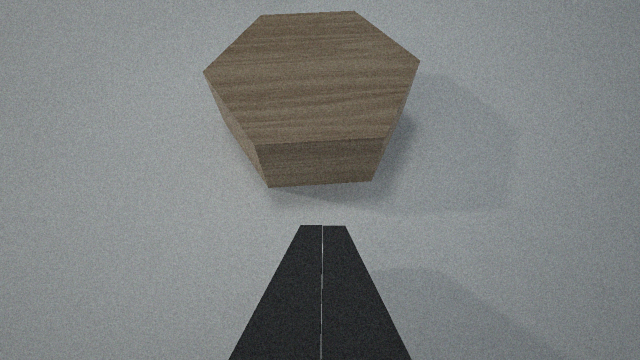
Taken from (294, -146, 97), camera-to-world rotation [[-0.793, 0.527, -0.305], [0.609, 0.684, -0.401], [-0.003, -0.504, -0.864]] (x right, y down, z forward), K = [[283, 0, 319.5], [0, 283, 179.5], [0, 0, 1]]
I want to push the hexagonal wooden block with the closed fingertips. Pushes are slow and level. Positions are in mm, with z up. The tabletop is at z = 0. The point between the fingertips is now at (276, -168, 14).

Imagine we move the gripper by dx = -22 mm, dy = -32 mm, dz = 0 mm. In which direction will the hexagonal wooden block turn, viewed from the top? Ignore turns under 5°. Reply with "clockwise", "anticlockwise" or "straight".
straight
